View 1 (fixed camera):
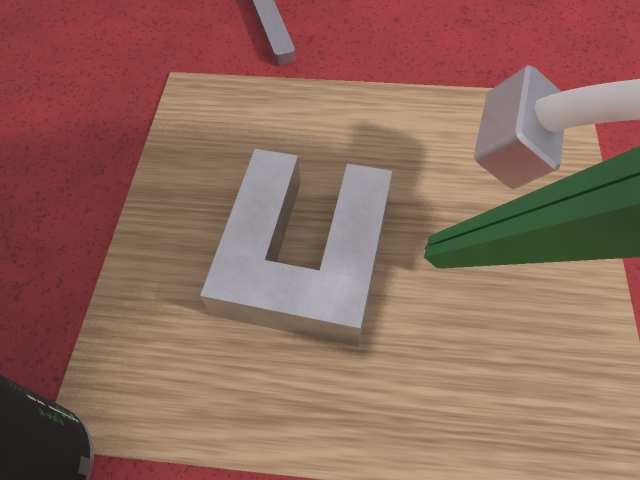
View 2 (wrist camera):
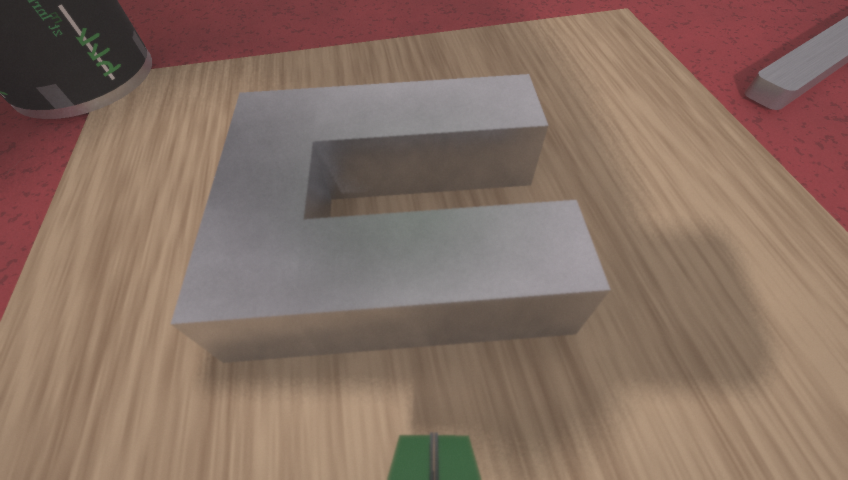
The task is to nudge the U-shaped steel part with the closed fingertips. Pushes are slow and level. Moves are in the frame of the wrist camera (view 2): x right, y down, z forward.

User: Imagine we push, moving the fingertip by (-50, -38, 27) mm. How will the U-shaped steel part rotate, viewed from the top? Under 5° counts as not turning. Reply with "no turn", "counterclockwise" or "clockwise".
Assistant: clockwise

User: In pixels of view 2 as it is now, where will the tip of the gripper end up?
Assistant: (261, 277)
